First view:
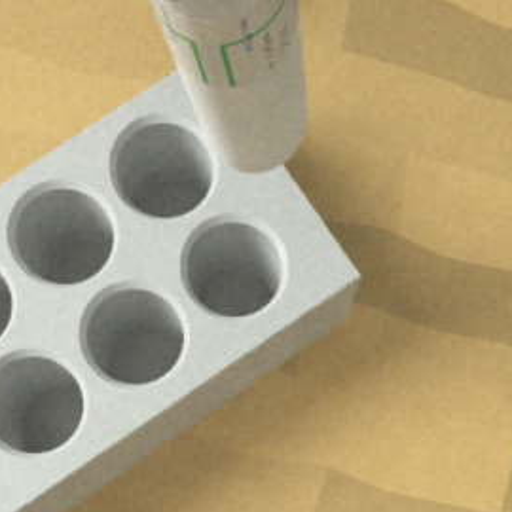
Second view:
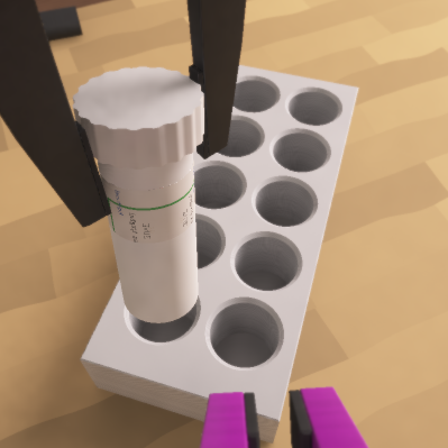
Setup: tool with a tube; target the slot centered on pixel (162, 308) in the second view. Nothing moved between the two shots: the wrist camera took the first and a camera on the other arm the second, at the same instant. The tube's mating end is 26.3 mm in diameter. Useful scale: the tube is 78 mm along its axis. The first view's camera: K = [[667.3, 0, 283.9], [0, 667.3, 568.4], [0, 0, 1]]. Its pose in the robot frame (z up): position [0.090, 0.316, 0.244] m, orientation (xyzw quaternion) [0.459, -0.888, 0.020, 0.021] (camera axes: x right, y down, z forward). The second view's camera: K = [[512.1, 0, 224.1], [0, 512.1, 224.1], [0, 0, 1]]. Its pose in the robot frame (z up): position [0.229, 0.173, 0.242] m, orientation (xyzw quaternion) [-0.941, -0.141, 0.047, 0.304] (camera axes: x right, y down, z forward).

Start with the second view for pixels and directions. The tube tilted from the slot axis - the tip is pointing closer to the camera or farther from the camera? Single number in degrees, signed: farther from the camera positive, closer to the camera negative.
-11

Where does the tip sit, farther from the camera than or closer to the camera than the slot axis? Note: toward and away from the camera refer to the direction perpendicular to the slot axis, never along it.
closer

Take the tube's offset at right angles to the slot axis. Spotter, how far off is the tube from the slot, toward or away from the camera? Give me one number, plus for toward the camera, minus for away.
+17.4 mm

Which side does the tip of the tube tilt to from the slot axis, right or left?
left
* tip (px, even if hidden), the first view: (255, 118)
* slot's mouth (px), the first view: (234, 266)
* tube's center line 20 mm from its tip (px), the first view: (243, 70)
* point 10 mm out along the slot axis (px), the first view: (233, 251)
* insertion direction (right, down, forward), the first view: [-0.06, 0.02, 1.00]
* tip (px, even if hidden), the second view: (161, 294)
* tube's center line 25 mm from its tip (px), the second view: (155, 244)
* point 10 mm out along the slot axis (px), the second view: (160, 298)
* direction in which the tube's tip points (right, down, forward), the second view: [-0.01, 0.74, 0.67]
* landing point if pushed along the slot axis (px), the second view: (171, 344)
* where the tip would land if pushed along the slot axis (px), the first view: (253, 215)

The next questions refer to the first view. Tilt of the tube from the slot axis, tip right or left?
right

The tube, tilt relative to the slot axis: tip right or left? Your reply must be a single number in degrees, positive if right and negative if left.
+8

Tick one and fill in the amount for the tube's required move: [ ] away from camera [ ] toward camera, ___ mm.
Toward camera, 16.3 mm

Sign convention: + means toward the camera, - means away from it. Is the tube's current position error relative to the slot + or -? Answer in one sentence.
The error is -.
